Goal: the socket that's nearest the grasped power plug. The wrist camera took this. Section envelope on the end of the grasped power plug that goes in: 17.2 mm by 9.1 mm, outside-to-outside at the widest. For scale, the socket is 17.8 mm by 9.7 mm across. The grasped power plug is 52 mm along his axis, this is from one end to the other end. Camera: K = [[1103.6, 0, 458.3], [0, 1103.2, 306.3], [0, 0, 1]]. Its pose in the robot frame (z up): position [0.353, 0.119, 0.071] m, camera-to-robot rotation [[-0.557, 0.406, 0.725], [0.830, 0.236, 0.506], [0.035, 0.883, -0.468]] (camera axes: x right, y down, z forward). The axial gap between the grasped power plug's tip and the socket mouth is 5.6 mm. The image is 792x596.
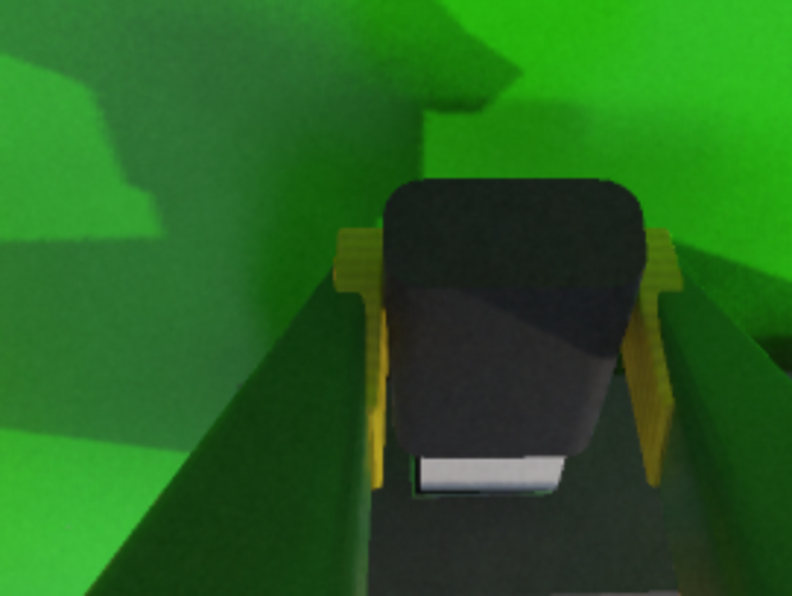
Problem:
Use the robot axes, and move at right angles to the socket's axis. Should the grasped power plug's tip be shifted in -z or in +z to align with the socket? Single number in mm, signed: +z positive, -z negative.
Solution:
-1.8
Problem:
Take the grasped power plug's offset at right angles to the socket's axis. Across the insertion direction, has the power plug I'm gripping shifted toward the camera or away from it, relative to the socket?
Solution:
It has shifted toward the camera.
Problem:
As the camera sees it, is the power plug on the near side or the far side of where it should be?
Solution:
the near side
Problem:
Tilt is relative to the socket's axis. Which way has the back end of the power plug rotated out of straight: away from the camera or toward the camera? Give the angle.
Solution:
Away from the camera, 2°
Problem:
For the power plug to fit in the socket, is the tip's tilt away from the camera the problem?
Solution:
No
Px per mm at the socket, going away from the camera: 7.0
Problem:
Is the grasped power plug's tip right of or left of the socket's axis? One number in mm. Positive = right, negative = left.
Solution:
1.0
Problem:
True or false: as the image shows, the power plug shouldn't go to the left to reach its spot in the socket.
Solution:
False
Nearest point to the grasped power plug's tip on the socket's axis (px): (481, 443)
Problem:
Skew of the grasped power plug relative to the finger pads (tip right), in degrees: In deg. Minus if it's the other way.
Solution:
0
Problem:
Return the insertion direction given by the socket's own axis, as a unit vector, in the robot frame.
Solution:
[0.84, 0.54, 0.00]
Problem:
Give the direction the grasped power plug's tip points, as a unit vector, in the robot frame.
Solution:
[0.84, 0.54, 0.03]
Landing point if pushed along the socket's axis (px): (486, 471)
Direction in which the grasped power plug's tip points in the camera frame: [-0.02, 0.50, 0.87]
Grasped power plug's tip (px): (488, 456)
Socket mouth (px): (480, 458)
